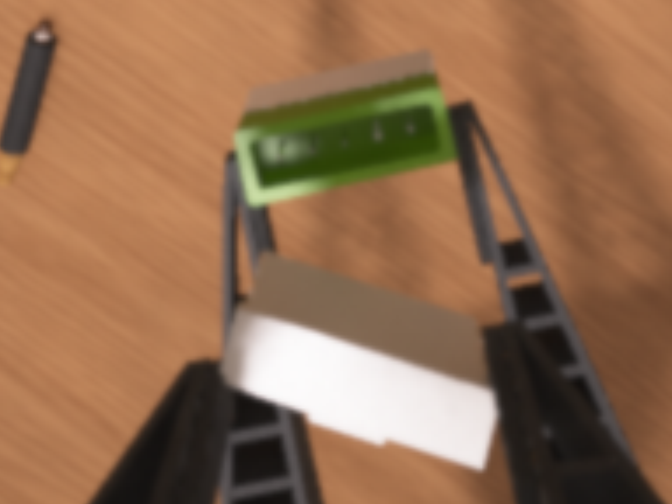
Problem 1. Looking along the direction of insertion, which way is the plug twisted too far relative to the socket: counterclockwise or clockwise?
clockwise

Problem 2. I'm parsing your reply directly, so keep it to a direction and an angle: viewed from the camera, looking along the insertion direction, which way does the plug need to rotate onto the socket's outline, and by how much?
counterclockwise 28°

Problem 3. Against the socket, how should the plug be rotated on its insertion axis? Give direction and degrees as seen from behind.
Anticlockwise 28°

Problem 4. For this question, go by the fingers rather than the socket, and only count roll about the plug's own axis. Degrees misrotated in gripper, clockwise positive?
+23°

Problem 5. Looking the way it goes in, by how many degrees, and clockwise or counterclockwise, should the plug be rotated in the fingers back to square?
It should be rotated 23° counterclockwise back to square.

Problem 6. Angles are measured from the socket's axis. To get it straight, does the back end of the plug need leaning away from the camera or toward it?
Away from the camera

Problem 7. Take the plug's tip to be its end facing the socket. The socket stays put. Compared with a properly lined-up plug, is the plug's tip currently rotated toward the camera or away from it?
The tip is rotated 6° away from the camera.

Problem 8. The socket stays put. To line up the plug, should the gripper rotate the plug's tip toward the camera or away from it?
Rotate the tip 6° toward the camera.

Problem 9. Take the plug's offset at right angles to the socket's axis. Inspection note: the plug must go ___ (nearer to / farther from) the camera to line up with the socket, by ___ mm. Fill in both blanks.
Nearer to, 13.4 mm

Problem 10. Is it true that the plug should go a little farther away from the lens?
No

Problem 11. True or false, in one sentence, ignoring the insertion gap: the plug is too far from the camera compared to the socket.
True, it is too far from the camera.

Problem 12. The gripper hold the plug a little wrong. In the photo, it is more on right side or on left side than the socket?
Right side

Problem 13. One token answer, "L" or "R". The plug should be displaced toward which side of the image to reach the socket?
L
